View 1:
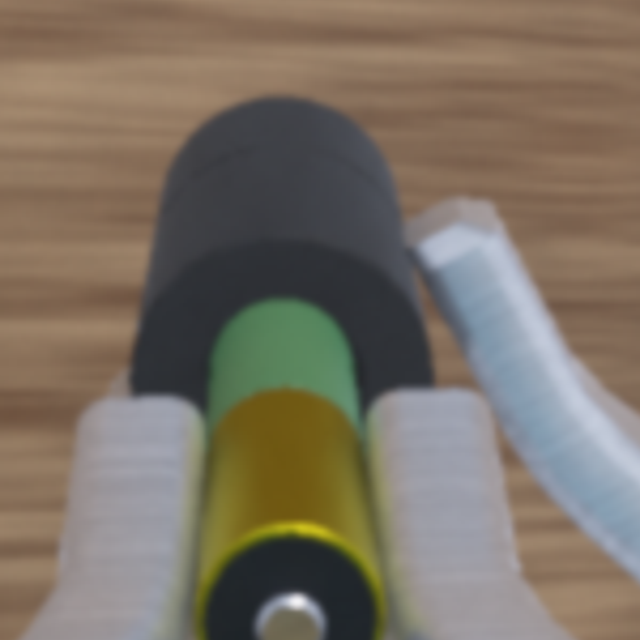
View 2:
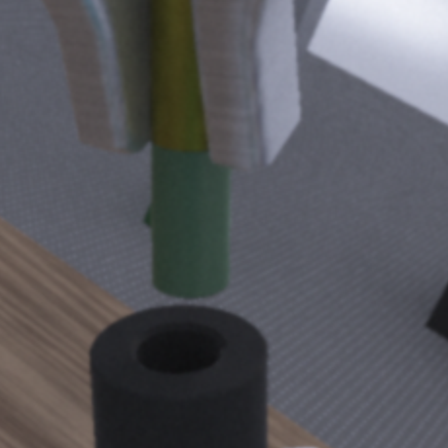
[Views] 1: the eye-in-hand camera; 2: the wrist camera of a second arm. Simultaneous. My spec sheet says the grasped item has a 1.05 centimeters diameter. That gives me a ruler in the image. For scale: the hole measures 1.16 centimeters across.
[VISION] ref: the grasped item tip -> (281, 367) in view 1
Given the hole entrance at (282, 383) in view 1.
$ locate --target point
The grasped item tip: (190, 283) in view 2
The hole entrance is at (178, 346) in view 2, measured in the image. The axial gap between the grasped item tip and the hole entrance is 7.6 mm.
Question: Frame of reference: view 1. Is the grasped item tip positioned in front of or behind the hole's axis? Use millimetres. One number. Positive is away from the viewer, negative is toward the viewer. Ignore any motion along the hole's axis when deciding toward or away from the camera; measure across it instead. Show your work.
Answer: View 1: tip at (281, 367), hole at (282, 383)
View 2: tip at (190, 283), hole at (178, 346)
Let g be the gap along the axis, d the offset away from view 1's camera, and s the offset to the right in view 1
s ≈ 0.0 mm
In view 1 it looks -1.1 mm out along the axis: 0.35 g + 0.94 d = -1.1
In view 2 it looks 8.4 mm out along the axis: 0.86 g - 0.46 d - 0.23 s = 8.4
Solving: g = 7.6 mm, d = -4.0 mm
Final answer: -4.0
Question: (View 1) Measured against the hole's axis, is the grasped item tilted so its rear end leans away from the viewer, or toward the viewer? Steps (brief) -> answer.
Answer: If it were straight, the grasped item would be seen about 20° from end-on
It's seen about 18° from end-on
Its rear end leans 20 - 18 = 2° toward the viewer, so its tip points away from the viewer
Final answer: Toward
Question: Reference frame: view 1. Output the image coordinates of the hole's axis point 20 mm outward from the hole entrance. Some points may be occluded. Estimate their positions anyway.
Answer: (283, 487)
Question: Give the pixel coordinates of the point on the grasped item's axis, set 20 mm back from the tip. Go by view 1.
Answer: (284, 463)
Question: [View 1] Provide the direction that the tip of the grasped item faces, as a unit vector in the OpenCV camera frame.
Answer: [-0.04, -0.05, 1.00]
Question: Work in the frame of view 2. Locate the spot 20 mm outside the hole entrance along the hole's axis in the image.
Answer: (175, 209)
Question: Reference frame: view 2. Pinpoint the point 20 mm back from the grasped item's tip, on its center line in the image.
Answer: (191, 142)
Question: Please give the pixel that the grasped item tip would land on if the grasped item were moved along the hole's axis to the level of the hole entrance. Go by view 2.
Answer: (191, 332)
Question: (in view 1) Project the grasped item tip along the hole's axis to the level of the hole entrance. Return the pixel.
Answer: (280, 333)
